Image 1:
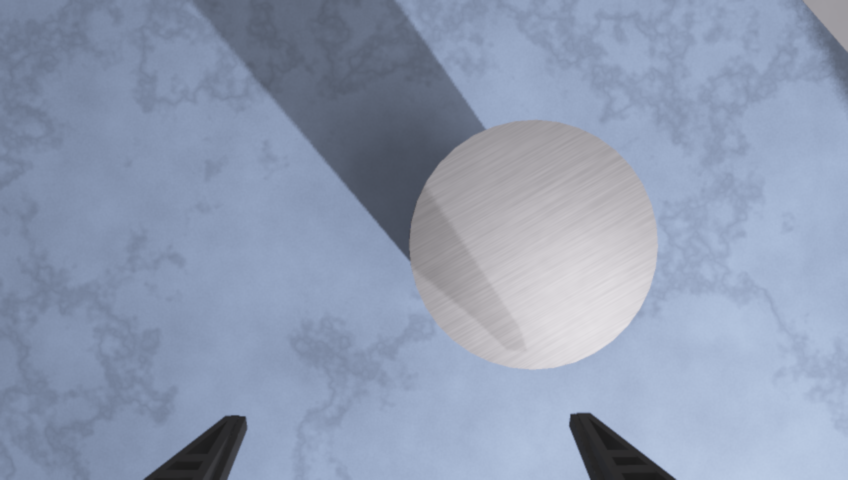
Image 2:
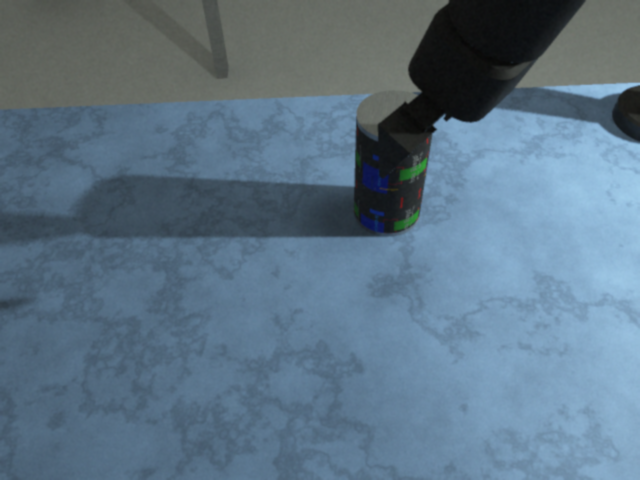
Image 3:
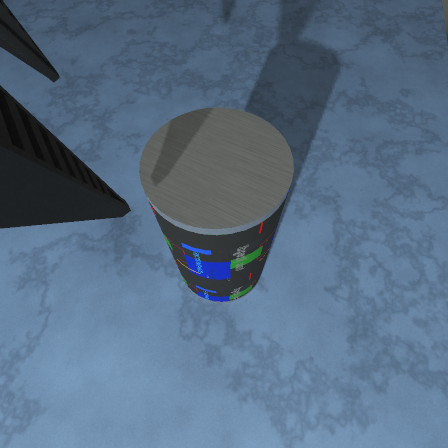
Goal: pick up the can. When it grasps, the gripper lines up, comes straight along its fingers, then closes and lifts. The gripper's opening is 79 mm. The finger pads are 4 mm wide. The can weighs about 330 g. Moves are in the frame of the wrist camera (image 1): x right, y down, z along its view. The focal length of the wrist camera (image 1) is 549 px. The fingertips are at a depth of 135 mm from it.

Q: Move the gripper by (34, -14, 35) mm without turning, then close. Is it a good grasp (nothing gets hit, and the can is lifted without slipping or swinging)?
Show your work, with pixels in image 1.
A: Open fingertips: (394, 339) and (647, 338)
Their height above the table: 97 mm
Way in: clear.
The fingers overlap it by 15 mm from their tips.
They meet a corner or a slope.
That's too steep for friction to hold.
Answer: No.

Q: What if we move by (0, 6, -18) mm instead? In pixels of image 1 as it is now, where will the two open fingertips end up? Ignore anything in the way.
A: (219, 479) and (591, 474)

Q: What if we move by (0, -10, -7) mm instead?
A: (237, 388) and (576, 385)
